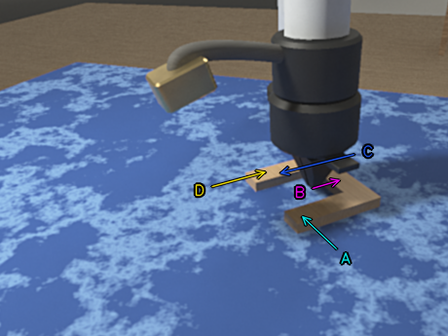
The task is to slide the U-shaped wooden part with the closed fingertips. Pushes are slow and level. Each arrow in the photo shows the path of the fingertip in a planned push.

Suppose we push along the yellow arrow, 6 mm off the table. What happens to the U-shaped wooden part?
It slides, and turns clockwise by about 10° (seen from above).
